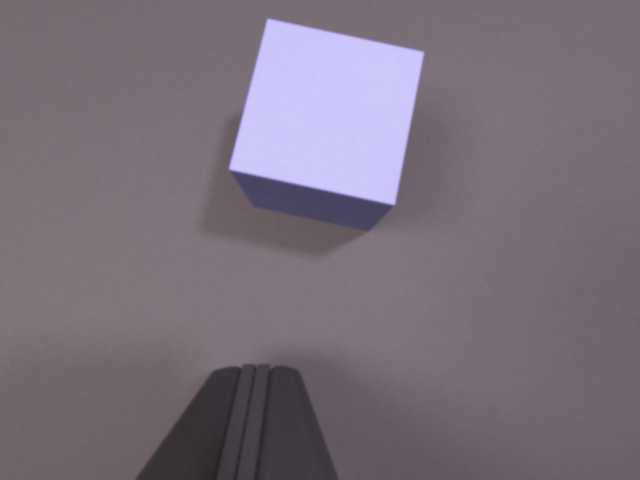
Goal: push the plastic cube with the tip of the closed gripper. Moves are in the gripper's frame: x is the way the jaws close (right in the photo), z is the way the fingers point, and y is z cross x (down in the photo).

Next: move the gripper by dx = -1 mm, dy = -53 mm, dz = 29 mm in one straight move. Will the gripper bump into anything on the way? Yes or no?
Yes
